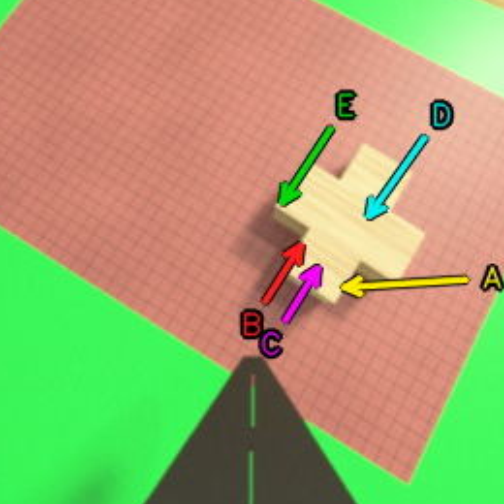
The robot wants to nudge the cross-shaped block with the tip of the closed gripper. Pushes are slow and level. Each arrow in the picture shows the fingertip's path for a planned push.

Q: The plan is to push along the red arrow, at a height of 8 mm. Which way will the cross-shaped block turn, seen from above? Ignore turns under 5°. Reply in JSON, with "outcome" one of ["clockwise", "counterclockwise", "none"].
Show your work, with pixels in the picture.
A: The push goes from [265, 301] to [300, 245].
In the picture, it goes mostly up.
The center of mass is at [343, 225]. Projected to the push's height, it's at [339, 227].
The push's line passes left of the center of mass.
Pushing up, left of the center of mass, turns it clockwise.
Answer: {"outcome": "clockwise"}
